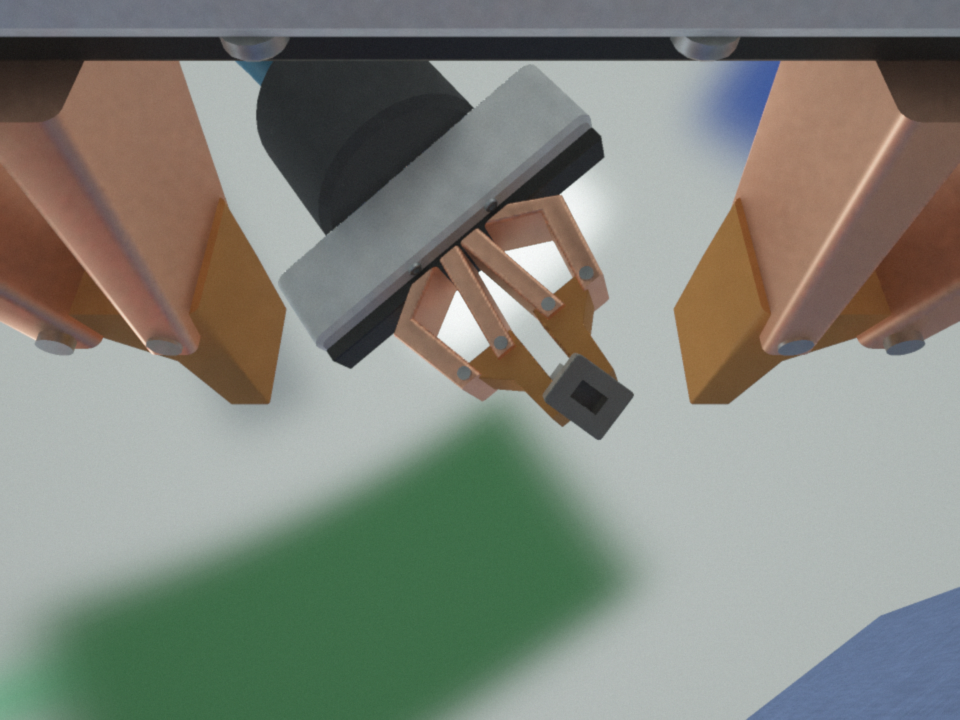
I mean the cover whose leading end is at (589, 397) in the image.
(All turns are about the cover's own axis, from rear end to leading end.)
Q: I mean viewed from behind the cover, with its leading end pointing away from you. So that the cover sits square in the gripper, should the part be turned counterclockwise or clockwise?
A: Counterclockwise
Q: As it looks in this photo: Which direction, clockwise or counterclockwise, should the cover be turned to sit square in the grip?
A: Clockwise
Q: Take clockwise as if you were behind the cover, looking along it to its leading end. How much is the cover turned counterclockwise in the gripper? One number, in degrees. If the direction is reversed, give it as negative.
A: -14.6
